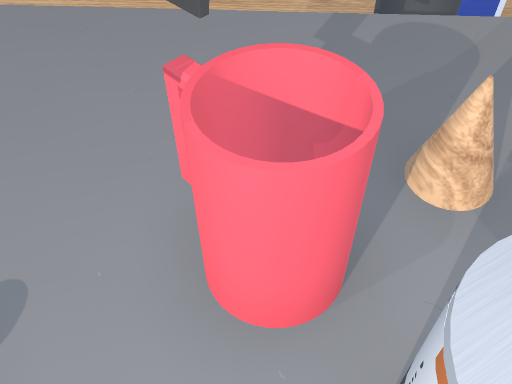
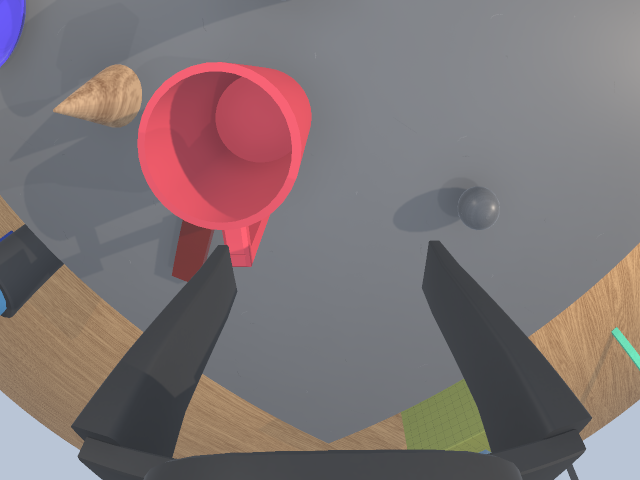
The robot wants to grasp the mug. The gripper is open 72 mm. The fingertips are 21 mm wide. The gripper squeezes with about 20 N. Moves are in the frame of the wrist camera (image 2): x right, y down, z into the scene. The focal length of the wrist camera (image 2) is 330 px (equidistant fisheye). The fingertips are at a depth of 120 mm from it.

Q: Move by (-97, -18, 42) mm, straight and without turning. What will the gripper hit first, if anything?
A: The mug

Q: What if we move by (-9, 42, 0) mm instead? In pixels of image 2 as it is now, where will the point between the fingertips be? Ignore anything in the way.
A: (305, 375)

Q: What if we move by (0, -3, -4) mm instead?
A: (329, 261)

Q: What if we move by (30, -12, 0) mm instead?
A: (410, 236)

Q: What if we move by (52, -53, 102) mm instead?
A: (399, 178)
